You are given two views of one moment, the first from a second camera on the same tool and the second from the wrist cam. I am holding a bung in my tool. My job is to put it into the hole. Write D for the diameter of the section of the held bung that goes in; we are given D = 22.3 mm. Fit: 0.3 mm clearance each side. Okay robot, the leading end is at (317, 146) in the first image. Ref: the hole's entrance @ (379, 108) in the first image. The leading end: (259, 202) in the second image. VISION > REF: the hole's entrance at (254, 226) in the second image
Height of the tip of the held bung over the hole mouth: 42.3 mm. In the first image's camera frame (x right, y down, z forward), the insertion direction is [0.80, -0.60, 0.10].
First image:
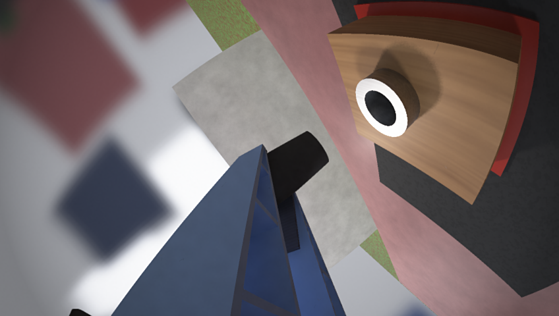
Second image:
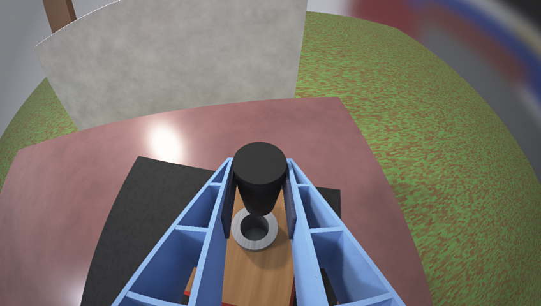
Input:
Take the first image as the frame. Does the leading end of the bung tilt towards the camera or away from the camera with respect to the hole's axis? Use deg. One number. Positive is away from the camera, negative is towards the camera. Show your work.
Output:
If it were straight, the bung would be seen about 74° from end-on
It's seen about 77° from end-on
Its back end leans 77 - 74 = 3° away from the camera, so its leading end points towards the camera
Final answer: -3

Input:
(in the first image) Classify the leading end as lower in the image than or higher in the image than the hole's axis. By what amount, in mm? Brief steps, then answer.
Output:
Leading end at (317, 146), hole at (379, 108)
Gap along the axis ≈ 42.3 mm
Pushed straight in, it lands at (374, 101)
Its miss has a component of 8.8 px up in the image
Scale that way ≈ 1.84 px/mm
Offset = 8.8 / 1.84 = 4.8 mm
Final answer: higher, 4.8 mm

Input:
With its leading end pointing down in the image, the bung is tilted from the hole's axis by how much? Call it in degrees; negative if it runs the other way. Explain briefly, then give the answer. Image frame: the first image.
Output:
Leading end at (317, 146)
20 mm back along its center line: (282, 171)
If it were straight, that would be at (283, 172)
The difference has a component of 1.4 px up in the image
At about 2.16 px/mm, that's 1.4 / 2.16 = 0.6 mm
Its back end leans asin(0.6 / 20) = 2° that way, so its leading end points down in the image
Final answer: 2
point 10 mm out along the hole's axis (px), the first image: (368, 118)
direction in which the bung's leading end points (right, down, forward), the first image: [0.82, -0.58, 0.05]
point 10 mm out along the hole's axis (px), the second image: (254, 223)
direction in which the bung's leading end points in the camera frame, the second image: [-0.05, 0.66, 0.75]
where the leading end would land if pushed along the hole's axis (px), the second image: (259, 223)
